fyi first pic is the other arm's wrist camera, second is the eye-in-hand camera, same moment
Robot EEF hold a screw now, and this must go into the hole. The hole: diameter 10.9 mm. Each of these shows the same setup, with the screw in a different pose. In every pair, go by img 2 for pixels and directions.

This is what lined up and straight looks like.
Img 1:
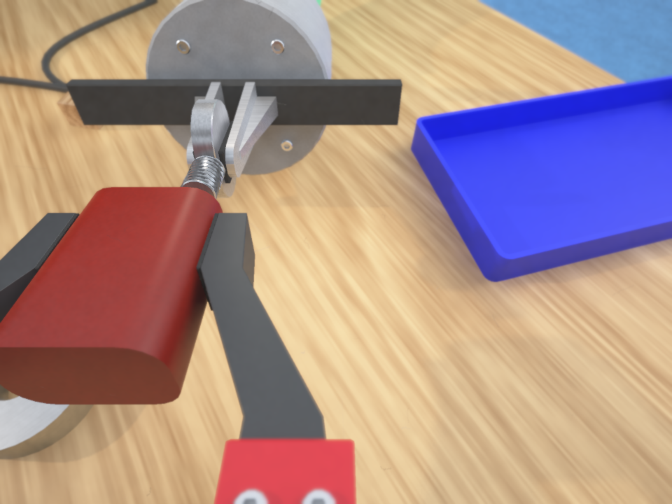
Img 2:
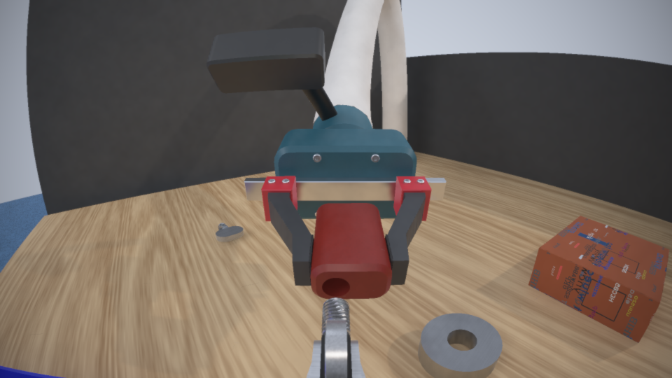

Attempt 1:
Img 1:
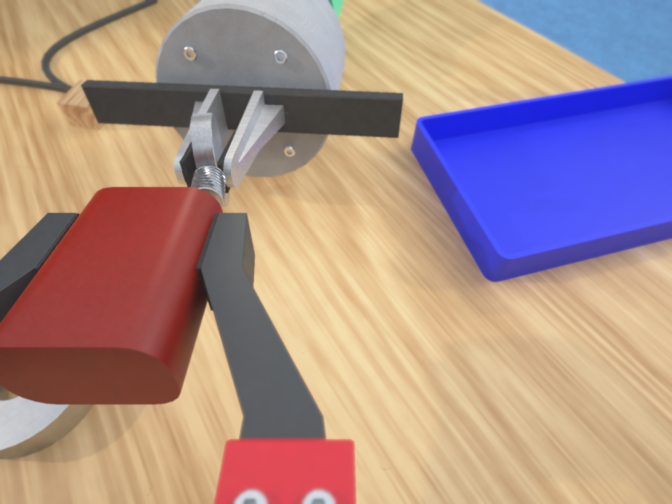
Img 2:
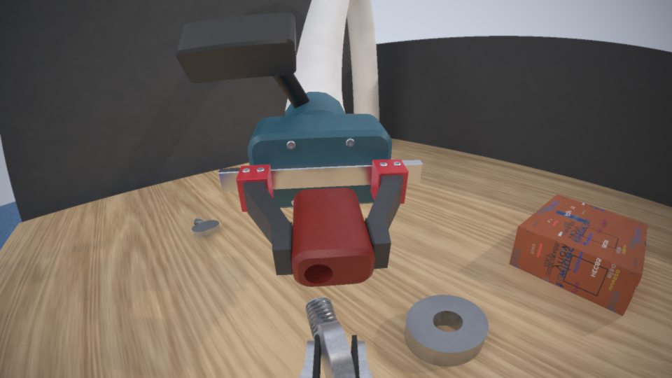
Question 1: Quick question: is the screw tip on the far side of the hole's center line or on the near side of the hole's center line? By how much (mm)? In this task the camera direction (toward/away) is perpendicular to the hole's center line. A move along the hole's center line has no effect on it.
4.0 mm to the far side
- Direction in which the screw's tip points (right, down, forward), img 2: [-0.26, -0.54, 0.80]
